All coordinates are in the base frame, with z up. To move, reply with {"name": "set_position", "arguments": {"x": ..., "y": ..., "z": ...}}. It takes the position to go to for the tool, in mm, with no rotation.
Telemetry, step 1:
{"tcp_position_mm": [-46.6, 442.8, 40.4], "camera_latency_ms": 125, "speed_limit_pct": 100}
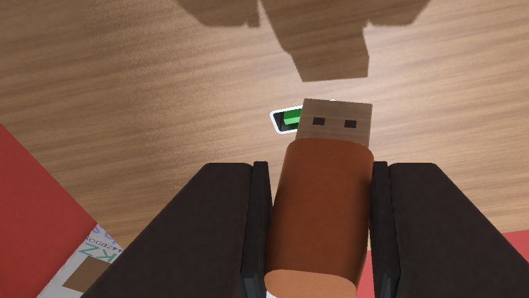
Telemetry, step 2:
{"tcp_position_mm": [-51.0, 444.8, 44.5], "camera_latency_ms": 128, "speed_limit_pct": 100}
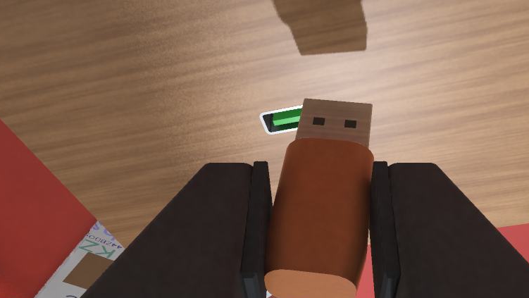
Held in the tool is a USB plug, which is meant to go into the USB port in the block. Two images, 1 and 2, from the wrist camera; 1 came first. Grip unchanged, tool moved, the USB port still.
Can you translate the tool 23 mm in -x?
{"name": "set_position", "arguments": {"x": -74.0, "y": 444.8, "z": 44.5}}
